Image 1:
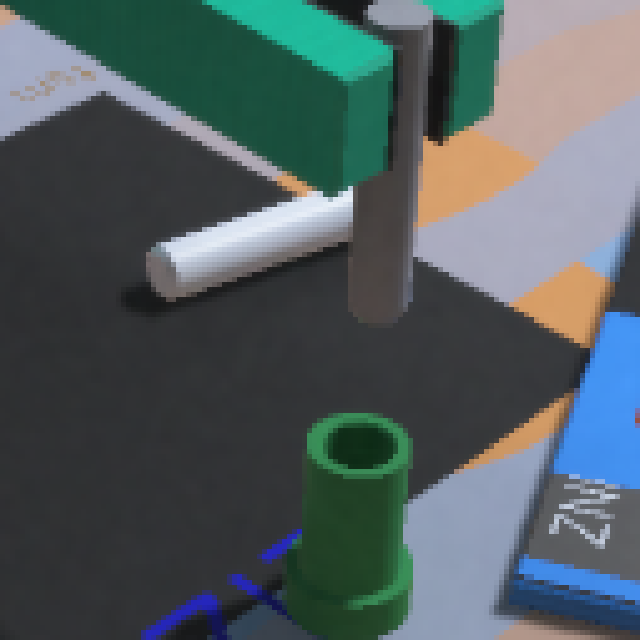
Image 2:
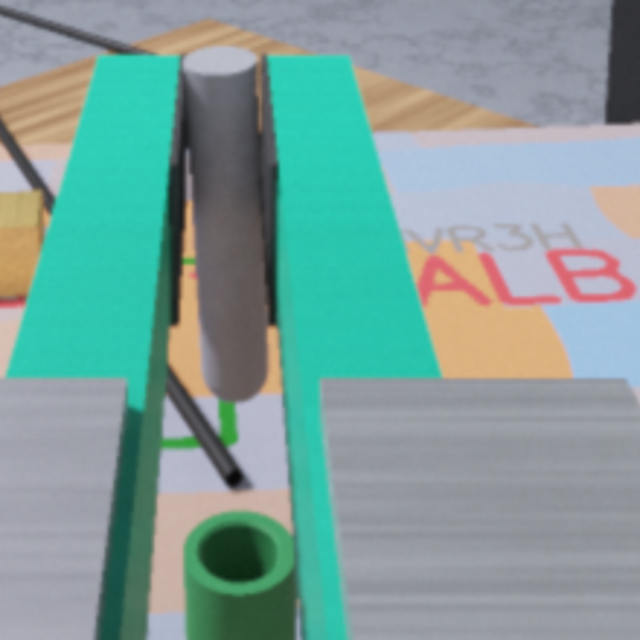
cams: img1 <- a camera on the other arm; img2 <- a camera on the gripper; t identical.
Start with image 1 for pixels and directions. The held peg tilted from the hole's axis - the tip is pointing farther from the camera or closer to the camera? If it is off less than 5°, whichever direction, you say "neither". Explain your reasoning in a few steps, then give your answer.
Tip at [376, 320]
30 mm back along its center line: [392, 120]
If it were straight, that would be at [391, 124]
The difference has a component of 4.5 px farther from the camera
At about 4.02 px/mm, that's 4.5 / 4.02 = 1.1 mm
Its top leans asin(1.1 / 30) = 2° that way, so its tip points closer to the camera
So: neither
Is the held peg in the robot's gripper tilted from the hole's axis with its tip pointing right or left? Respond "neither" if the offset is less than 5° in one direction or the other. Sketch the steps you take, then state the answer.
Tip at [376, 320]
30 mm back along its center line: [392, 120]
If it were straight, that would be at [391, 124]
The difference has a component of 0.2 px left
At about 7.96 px/mm, that's 0.2 / 7.96 = 0.0 mm
Its top leans asin(0.0 / 30) = 0° that way
So: neither
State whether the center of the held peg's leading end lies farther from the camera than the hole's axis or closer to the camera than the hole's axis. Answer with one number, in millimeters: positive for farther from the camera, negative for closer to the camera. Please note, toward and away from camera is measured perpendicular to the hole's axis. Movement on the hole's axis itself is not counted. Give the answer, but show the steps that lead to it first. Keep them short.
Image 1: tip at [376, 320], hole at [358, 444]
Image 2: tip at [236, 395], hole at [239, 550]
Let g be the gap along the axis, d the offset away from image 1's camera, and s the offset to the right in image 1
s ≈ 1.1 mm
In image 1 it looks 16.6 mm out along the axis: 0.79 g + 0.61 d = 16.6
In image 2 it looks 17.1 mm out along the axis: 0.75 g - 0.43 d + 0.5 s = 17.1
Solving: g = 21.6 mm, d = -0.8 mm
So: -0.8
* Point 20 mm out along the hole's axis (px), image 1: [368, 325]
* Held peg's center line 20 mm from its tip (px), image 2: [229, 252]
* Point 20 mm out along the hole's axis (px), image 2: [236, 413]
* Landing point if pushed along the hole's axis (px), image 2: [239, 542]
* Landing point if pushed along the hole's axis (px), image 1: [366, 449]
